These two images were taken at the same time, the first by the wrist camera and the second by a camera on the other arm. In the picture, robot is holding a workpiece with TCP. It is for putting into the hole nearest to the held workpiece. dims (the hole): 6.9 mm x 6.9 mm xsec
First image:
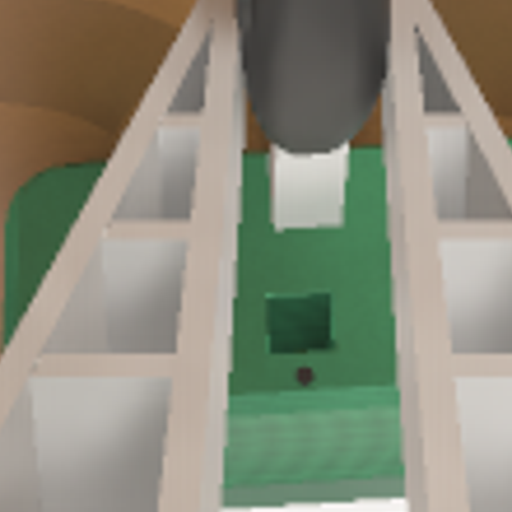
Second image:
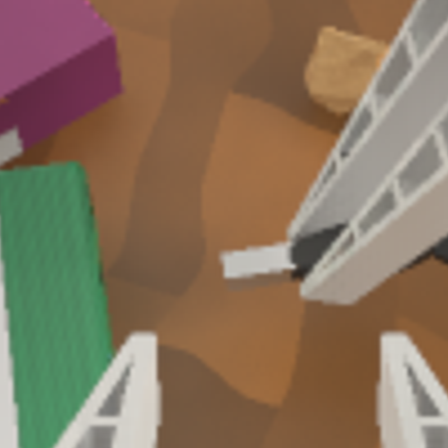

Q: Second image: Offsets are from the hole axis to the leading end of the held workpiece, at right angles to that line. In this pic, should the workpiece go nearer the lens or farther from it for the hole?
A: Farther
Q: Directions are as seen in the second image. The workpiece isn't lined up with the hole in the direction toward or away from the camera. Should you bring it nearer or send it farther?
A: Farther
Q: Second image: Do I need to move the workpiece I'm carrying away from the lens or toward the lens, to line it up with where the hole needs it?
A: I need to move it away from the lens.
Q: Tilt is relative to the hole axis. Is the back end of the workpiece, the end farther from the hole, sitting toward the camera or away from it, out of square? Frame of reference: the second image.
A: Toward the camera
